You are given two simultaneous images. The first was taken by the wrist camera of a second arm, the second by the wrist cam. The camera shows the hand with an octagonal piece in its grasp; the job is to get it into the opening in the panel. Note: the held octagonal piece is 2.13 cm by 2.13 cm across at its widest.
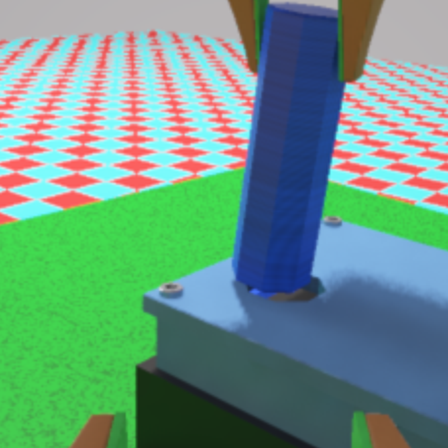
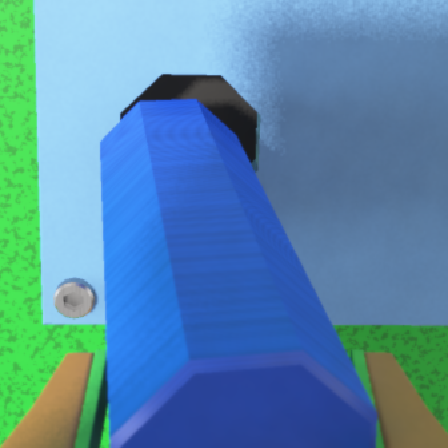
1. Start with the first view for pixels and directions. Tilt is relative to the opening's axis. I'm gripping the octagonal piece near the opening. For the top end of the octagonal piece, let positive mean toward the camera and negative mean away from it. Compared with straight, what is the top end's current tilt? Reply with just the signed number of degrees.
3
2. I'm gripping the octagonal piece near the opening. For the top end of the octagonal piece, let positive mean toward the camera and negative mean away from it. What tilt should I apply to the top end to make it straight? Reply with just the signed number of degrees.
-3
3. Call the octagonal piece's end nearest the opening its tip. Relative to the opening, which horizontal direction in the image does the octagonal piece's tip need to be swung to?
Right
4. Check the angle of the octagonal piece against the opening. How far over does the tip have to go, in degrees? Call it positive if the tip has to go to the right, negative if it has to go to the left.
+5°
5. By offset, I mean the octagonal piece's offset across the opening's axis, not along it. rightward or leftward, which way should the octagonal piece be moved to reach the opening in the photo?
rightward
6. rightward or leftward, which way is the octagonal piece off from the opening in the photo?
leftward
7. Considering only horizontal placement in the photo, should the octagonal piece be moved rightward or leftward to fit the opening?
It should be moved rightward.
